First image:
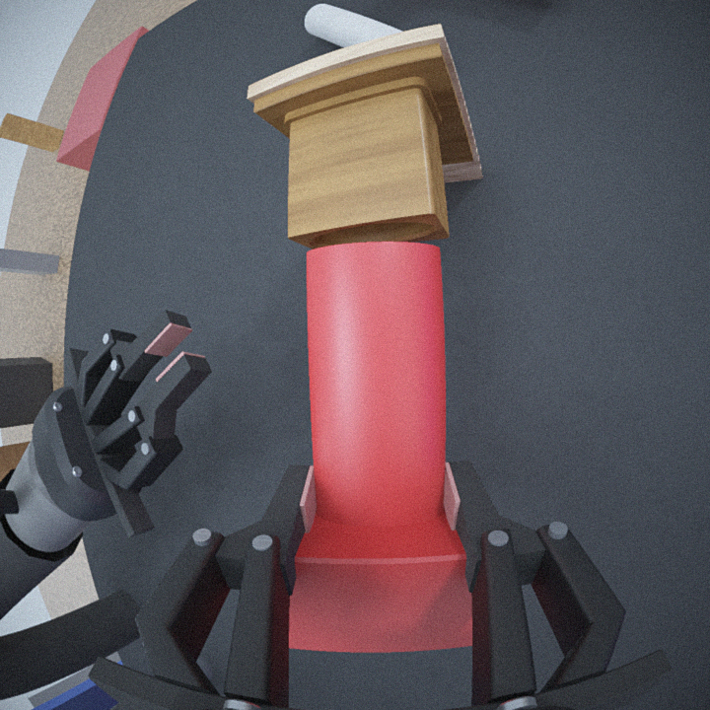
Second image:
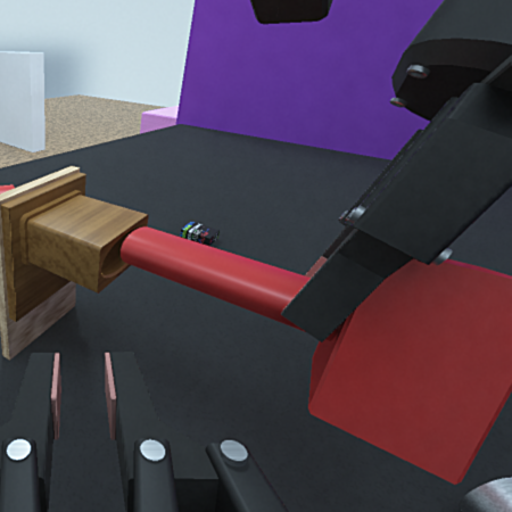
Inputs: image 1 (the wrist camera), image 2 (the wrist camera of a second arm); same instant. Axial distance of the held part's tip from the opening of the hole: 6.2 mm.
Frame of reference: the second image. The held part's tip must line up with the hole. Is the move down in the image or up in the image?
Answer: down

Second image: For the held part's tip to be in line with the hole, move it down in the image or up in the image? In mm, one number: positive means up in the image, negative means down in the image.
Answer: -5

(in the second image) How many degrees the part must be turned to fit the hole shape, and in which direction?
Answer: 20° counterclockwise

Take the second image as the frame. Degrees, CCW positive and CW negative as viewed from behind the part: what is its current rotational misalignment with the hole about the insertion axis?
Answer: -20°
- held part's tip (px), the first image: (373, 250)
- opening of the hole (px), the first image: (370, 236)
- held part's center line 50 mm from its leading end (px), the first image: (378, 423)
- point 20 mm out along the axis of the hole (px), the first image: (372, 299)
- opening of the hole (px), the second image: (124, 252)
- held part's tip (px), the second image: (139, 245)
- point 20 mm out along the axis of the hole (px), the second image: (163, 266)
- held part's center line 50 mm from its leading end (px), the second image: (252, 284)
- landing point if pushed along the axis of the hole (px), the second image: (127, 241)
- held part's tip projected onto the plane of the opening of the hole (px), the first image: (372, 230)
